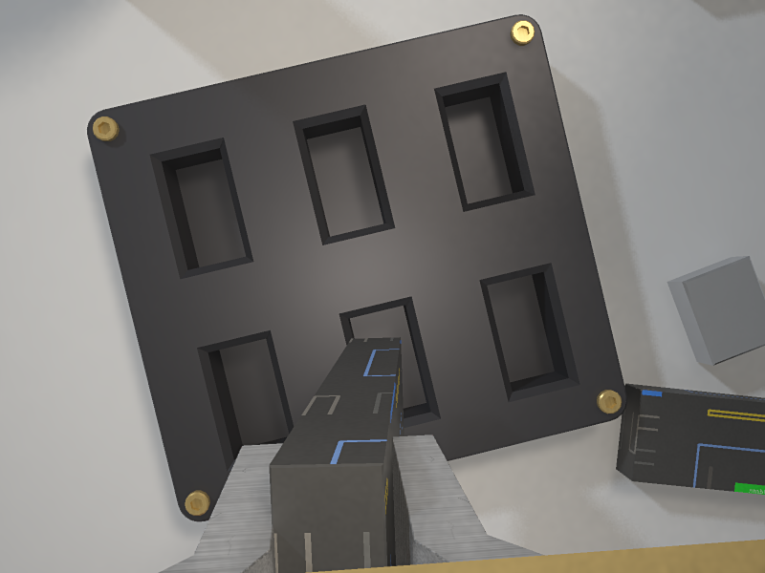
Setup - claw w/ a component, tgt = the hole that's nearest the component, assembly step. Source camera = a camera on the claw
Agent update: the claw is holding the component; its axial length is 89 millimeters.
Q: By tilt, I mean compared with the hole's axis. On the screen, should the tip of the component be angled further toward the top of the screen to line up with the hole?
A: No
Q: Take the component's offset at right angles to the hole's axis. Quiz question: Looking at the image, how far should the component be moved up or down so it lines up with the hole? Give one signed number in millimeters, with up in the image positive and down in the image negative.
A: +3.3 mm
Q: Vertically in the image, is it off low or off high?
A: Low
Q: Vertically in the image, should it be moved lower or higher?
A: Higher
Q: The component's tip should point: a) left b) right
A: a
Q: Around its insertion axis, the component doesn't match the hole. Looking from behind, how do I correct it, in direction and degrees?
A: Counter-clockwise by 11°
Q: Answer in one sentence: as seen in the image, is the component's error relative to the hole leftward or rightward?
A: Its error is leftward.
